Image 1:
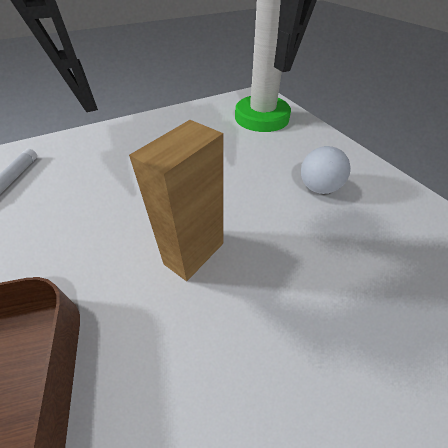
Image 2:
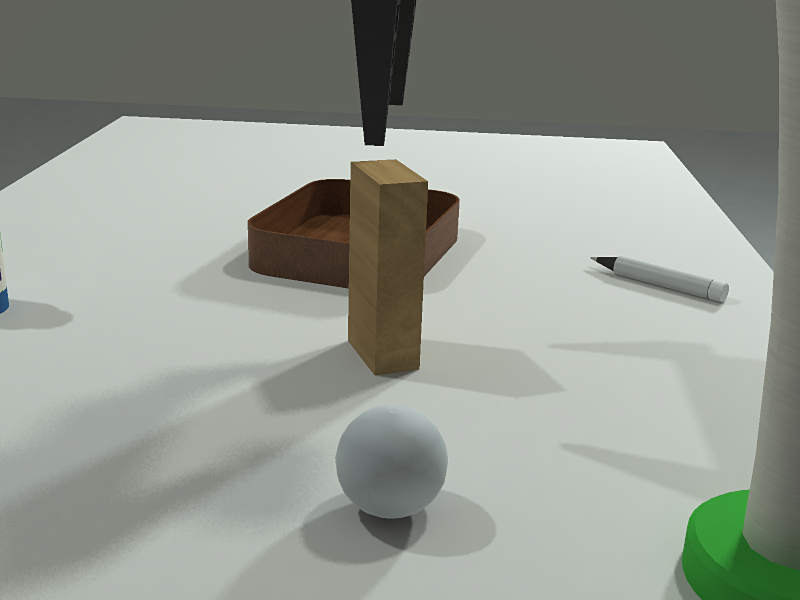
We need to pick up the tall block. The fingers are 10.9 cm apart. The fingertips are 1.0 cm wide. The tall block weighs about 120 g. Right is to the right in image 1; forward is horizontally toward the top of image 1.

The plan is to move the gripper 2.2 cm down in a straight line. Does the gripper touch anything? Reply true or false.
false
